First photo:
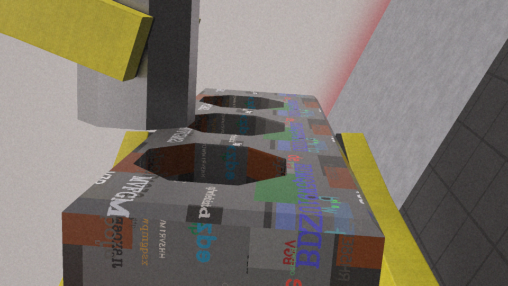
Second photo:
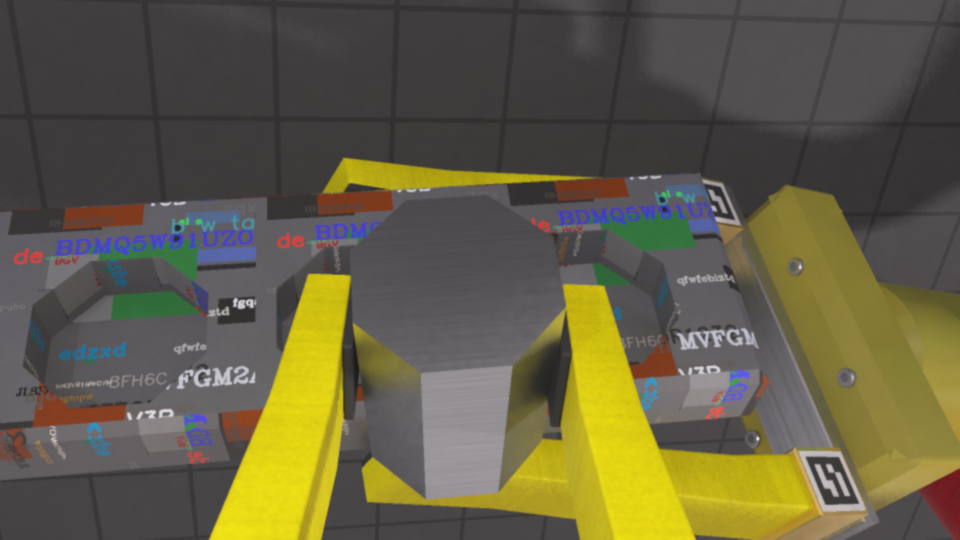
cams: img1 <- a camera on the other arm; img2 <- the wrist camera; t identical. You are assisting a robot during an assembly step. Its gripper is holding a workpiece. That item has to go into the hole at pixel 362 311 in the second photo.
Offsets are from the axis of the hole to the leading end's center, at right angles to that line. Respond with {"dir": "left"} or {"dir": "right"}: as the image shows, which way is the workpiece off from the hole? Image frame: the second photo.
{"dir": "right"}
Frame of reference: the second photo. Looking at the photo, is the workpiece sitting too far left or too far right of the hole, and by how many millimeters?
Too far right, 17 mm
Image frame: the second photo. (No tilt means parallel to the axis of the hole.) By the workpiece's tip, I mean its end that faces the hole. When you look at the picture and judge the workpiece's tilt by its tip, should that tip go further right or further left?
The tip should go further left.
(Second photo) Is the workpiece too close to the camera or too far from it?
Too close
